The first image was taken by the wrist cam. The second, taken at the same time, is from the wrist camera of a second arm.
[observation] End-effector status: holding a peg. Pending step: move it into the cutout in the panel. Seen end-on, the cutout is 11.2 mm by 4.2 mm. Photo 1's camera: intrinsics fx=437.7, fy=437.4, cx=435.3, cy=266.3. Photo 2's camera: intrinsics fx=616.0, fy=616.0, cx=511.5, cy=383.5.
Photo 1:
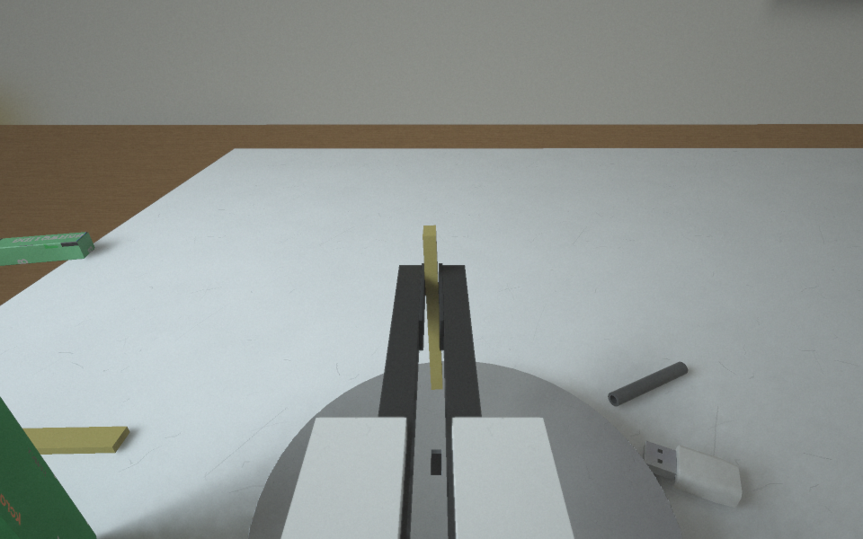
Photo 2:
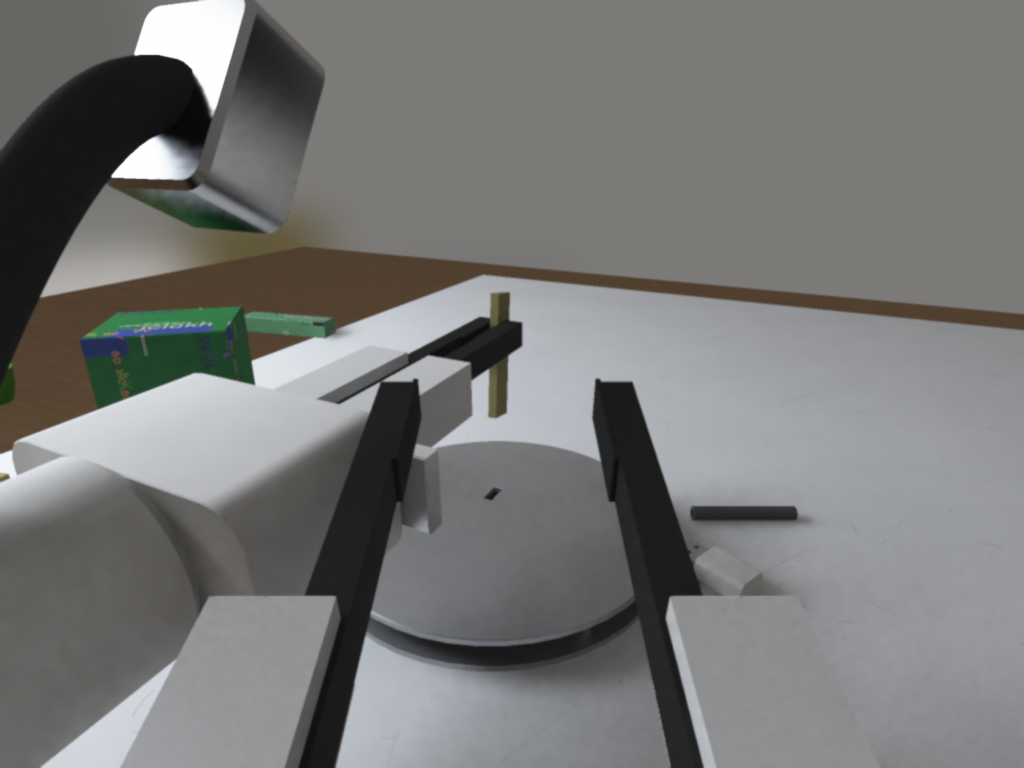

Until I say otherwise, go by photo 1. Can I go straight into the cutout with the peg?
Not yet. Tilt the peg's tail end 2° to the right and 8° nearer to the camera, pivoting on its lower end. Shift the peg 4.9 mm nearer to the camera. Then push it straight in.
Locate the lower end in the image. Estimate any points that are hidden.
(436, 379)
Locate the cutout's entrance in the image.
(436, 461)
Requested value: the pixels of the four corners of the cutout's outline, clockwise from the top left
(431, 449), (441, 449), (442, 474), (431, 474)
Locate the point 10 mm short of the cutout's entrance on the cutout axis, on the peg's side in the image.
(436, 444)
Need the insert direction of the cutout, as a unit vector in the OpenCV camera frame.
[0.00, 0.87, 0.50]
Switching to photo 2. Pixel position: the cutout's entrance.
(493, 493)
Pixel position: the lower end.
(497, 415)
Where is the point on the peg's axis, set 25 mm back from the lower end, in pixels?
(498, 361)
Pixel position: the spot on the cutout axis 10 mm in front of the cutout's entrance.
(492, 474)
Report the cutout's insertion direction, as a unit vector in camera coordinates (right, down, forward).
[0.00, 0.93, 0.36]
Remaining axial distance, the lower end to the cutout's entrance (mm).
38.8 mm
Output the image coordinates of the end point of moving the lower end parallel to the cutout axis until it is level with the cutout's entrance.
(498, 488)
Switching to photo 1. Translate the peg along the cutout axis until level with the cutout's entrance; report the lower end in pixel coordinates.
(436, 451)
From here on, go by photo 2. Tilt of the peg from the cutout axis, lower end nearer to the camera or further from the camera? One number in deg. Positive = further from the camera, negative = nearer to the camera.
-8
